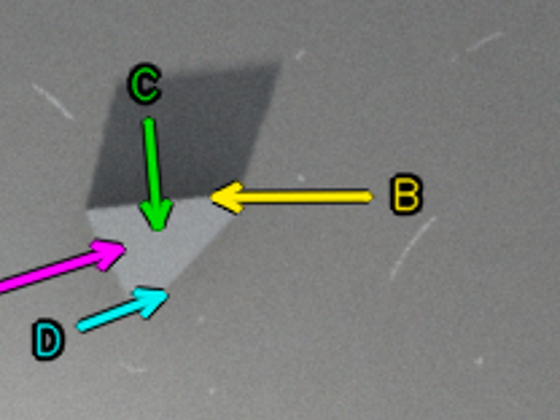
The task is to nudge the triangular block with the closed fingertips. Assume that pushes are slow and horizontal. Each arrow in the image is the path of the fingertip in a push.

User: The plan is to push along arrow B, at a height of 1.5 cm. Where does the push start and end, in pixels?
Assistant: From (367, 196) to (216, 197)

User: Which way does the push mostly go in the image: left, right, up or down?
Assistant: left

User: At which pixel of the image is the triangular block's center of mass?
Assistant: (156, 239)

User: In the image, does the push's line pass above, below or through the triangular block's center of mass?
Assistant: Above it

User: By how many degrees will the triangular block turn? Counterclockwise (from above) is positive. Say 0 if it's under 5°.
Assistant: 13
